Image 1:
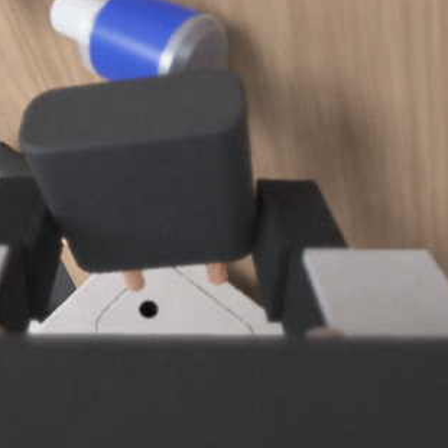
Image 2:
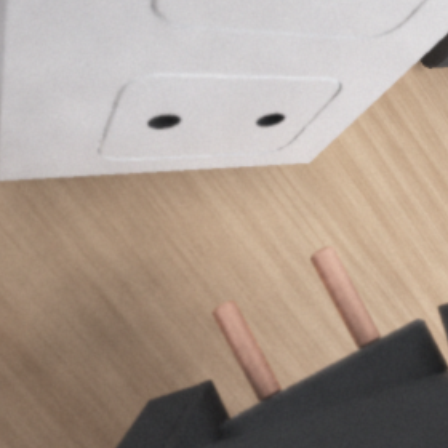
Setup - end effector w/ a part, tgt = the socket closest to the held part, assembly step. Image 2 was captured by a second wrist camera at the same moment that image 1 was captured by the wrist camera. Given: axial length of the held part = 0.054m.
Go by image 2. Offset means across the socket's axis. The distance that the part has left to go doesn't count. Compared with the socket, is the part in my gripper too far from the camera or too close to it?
It's too close to the camera.
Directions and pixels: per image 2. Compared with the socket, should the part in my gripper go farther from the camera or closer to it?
It should go farther from the camera.
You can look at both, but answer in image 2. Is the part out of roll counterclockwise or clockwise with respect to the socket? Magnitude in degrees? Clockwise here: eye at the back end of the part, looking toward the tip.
Counterclockwise, 40°
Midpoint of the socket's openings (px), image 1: [175, 331]
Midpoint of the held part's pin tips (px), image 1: [176, 281]
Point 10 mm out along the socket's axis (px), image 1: [178, 314]
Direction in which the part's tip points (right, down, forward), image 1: [0.17, 0.69, 0.70]
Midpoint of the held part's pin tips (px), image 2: [270, 278]
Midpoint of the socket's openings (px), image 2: [220, 121]
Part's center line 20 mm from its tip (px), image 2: [327, 384]
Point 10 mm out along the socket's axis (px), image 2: [234, 177]
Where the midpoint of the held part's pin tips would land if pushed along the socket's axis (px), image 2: [228, 117]
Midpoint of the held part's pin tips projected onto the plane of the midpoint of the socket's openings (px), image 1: [169, 332]
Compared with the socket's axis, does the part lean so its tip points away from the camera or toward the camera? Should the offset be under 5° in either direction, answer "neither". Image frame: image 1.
neither
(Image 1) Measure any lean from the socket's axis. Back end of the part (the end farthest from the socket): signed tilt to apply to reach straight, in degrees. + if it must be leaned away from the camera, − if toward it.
-2°
